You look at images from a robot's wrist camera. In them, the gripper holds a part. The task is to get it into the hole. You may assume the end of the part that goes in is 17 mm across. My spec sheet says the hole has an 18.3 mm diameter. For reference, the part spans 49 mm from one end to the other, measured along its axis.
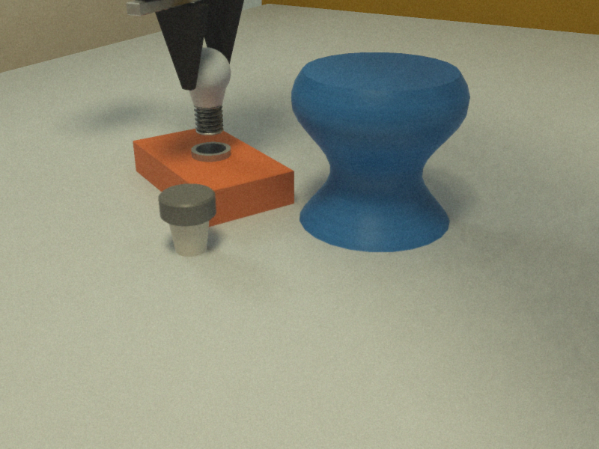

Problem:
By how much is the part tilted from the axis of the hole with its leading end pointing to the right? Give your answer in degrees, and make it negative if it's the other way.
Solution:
0
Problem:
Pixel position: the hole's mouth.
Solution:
(211, 148)
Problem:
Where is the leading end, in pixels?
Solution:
(209, 131)
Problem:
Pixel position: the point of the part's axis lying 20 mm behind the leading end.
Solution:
(207, 98)
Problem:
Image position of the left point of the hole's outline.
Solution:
(195, 149)
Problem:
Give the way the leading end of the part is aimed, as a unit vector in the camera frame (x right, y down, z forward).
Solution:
[0.00, 0.90, 0.45]
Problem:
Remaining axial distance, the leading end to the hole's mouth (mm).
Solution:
11.0 mm
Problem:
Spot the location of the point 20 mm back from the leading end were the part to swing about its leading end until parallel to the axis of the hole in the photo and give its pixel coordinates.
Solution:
(207, 98)
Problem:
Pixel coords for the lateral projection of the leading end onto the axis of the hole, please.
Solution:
(209, 131)
